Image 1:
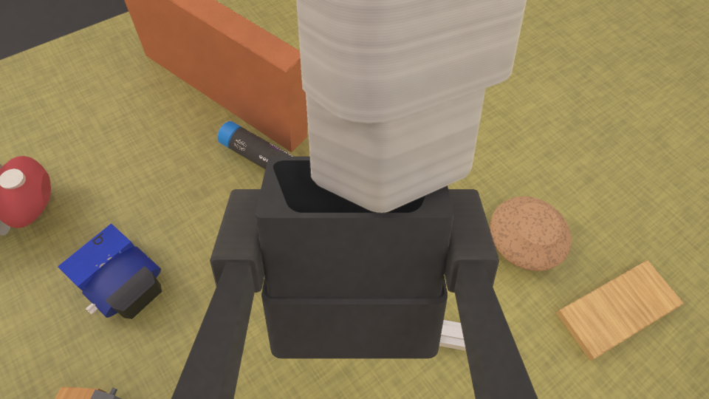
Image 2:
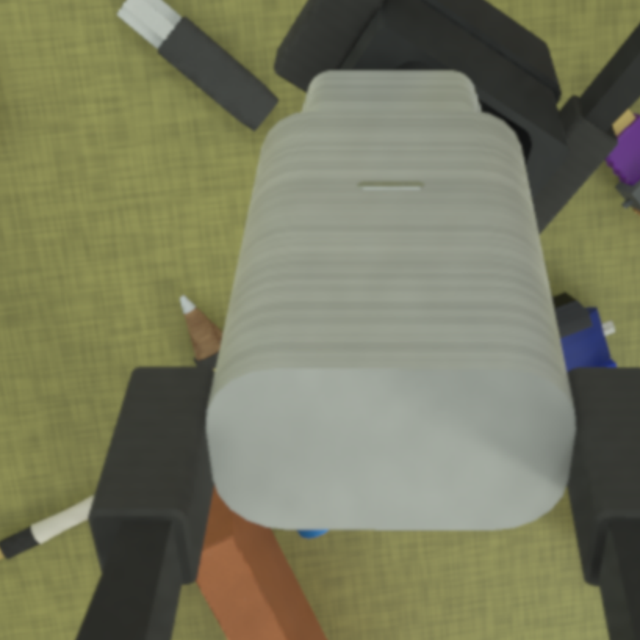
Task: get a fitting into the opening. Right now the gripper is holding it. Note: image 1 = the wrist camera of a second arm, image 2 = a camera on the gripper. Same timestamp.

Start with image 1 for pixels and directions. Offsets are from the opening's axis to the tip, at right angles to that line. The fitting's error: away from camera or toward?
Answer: Away from the camera.
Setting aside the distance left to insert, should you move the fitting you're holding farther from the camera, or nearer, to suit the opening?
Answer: Nearer
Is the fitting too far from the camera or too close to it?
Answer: Too far from the camera, by 1.6 mm.
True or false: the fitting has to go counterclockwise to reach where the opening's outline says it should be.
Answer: False.
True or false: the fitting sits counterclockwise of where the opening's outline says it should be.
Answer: True.
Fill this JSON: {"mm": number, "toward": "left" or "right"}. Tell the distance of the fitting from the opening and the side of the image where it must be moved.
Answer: {"mm": 10.1, "toward": "left"}
